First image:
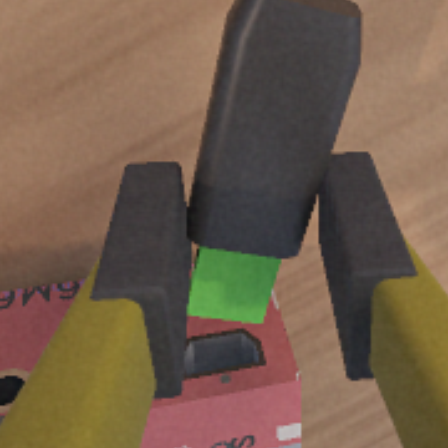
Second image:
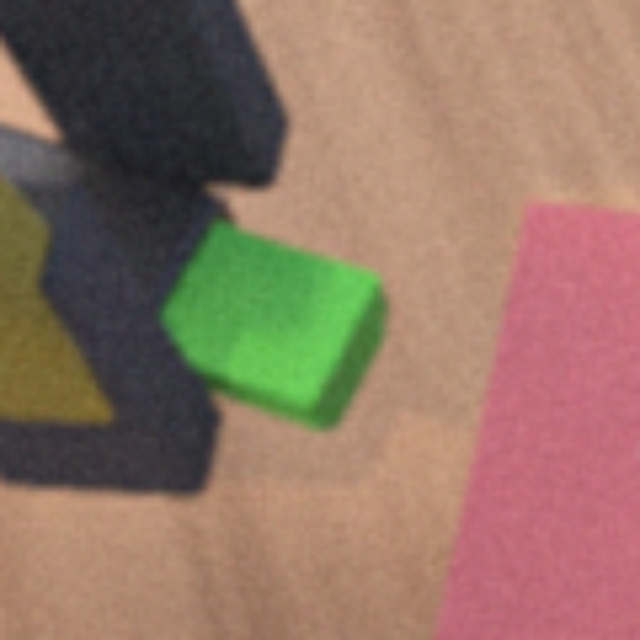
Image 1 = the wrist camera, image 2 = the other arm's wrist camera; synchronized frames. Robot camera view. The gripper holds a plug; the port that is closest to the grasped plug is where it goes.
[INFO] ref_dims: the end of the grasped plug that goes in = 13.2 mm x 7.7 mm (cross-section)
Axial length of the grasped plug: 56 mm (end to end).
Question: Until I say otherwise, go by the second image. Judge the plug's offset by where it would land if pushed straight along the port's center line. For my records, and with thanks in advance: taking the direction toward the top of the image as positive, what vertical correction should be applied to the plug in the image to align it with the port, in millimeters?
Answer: -1.8 mm
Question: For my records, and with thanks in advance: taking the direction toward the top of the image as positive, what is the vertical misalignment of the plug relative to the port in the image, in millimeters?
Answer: +1.8 mm
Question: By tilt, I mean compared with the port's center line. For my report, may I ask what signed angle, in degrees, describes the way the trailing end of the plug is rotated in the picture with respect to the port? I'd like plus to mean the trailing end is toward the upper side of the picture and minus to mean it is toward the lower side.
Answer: +11.9°
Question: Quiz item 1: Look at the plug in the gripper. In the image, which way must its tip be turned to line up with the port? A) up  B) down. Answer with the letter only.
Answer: A
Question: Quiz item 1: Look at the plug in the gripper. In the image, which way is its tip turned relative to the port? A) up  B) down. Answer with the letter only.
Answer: B
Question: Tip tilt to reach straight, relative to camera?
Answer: 8.9° away from the camera.
